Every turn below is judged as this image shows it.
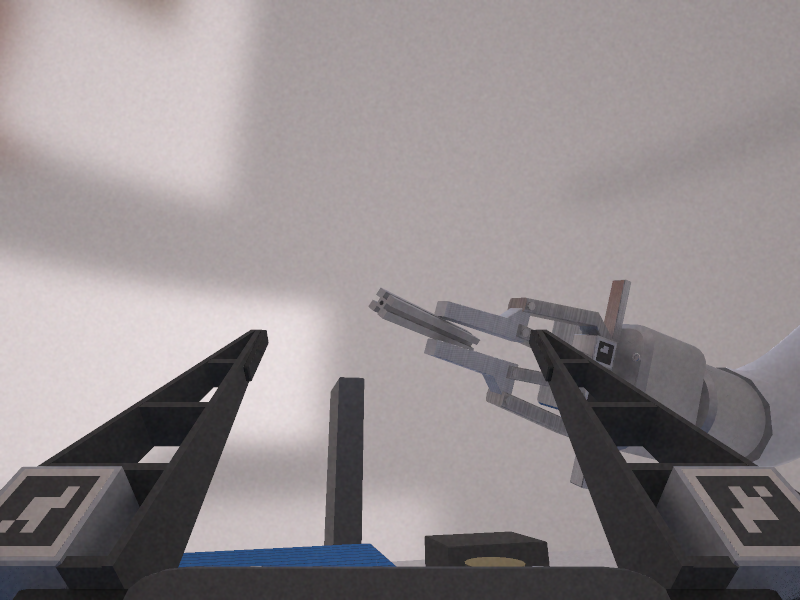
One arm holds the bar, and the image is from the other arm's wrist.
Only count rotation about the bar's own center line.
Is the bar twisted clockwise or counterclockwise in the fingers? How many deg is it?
22° clockwise
